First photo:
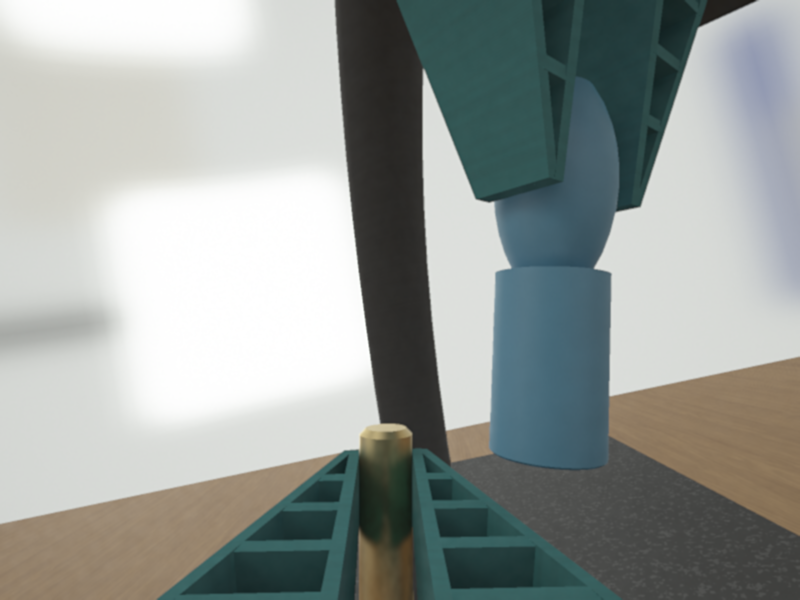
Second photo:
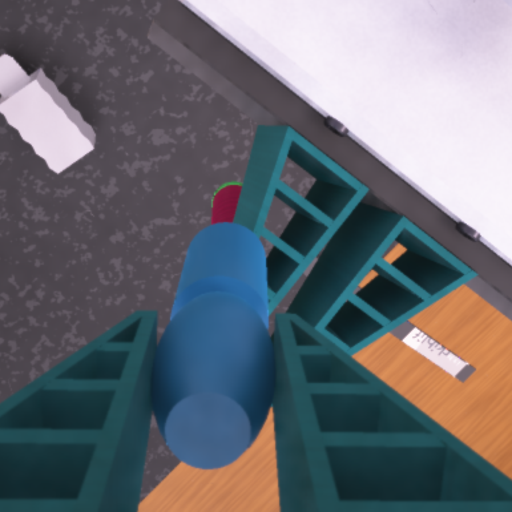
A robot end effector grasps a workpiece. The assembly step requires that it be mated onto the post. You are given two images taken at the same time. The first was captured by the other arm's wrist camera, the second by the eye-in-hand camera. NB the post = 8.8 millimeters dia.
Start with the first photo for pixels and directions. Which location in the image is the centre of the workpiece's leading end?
[546, 454]

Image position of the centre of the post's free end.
[385, 427]

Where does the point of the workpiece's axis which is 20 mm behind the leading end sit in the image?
[551, 292]

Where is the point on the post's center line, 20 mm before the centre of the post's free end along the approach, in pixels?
[385, 306]

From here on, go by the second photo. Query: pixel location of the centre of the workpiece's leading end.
[226, 259]

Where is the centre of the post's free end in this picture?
[238, 403]

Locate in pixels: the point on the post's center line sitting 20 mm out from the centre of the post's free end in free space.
[239, 486]

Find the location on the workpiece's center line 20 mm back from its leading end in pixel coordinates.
[220, 314]

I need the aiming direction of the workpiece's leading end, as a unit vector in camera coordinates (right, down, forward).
[-0.01, -0.17, 0.98]

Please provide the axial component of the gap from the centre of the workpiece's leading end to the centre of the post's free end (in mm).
0.5

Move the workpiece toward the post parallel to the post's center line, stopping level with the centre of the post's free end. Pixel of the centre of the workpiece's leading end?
[226, 258]

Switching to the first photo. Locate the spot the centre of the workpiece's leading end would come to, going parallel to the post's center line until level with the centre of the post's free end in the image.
[546, 458]

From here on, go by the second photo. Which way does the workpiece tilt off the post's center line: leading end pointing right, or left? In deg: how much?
2.2 degrees right

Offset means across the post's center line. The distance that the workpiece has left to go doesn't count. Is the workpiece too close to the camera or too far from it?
Too close

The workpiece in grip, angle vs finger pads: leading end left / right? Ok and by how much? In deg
2.3 degrees right

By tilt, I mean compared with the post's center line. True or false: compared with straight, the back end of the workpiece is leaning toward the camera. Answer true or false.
true

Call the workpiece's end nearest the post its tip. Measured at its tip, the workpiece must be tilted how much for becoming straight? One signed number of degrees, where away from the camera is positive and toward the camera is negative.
-2.2°
